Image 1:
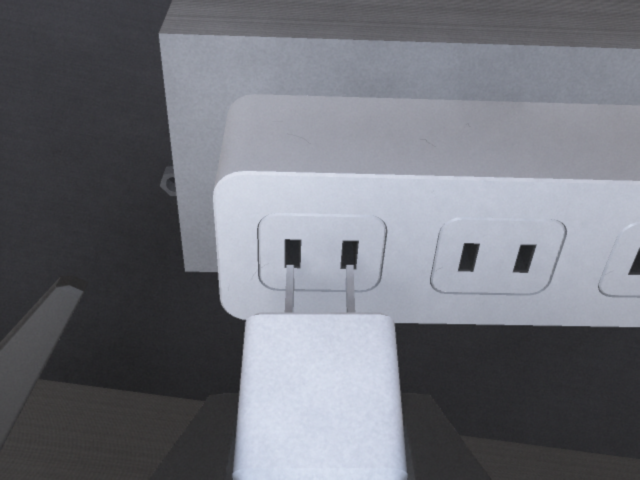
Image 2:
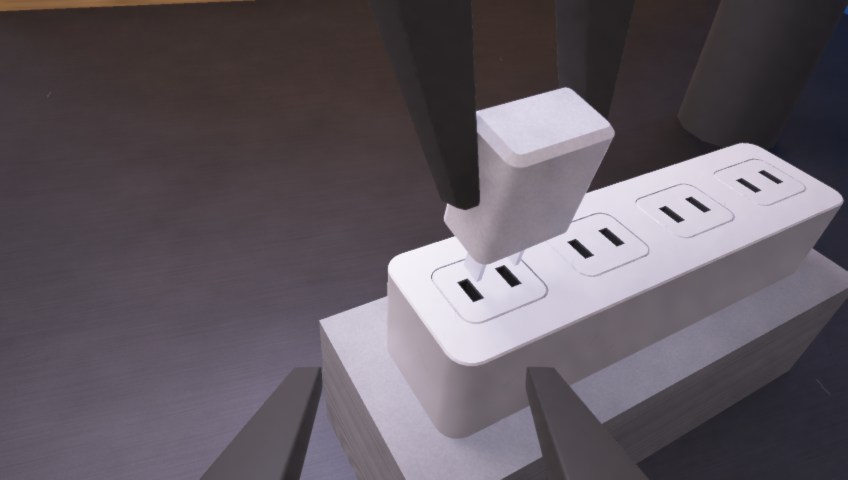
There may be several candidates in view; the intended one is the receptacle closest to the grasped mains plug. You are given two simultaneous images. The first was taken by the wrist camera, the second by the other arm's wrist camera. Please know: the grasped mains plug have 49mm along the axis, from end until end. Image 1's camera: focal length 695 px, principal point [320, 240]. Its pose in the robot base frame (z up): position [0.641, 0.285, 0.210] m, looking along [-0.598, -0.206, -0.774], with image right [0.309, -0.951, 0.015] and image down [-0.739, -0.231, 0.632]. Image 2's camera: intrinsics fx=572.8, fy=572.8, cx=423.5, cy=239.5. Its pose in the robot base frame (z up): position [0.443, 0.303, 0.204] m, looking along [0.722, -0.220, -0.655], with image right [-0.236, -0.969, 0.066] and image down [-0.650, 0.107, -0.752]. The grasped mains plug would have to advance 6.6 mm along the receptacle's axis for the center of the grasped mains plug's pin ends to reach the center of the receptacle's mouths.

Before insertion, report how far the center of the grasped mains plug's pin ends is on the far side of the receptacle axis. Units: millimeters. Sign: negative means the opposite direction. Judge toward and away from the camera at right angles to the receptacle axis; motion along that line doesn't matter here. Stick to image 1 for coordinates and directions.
0
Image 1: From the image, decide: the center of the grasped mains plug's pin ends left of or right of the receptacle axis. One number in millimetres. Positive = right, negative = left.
0
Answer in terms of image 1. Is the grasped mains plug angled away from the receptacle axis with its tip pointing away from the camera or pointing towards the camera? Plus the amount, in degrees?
9° towards
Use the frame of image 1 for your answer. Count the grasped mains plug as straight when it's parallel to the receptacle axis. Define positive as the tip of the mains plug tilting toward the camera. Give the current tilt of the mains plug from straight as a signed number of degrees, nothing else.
9
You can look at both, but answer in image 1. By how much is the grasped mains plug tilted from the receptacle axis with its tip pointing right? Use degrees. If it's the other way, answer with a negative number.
1
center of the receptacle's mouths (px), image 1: [321, 254]
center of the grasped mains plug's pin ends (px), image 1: [319, 273]
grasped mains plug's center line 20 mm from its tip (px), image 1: [319, 352]
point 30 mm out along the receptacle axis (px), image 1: [323, 356]
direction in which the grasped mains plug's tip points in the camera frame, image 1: [0.00, -0.75, 0.66]
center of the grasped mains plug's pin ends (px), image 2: [491, 265]
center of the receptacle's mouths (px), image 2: [489, 282]
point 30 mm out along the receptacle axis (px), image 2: [506, 196]
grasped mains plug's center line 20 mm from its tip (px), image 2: [509, 215]
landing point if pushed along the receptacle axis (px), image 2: [487, 282]
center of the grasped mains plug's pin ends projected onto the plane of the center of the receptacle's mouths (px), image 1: [319, 253]
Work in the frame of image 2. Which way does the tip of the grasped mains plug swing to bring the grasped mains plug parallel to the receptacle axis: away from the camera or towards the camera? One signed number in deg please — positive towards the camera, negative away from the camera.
7
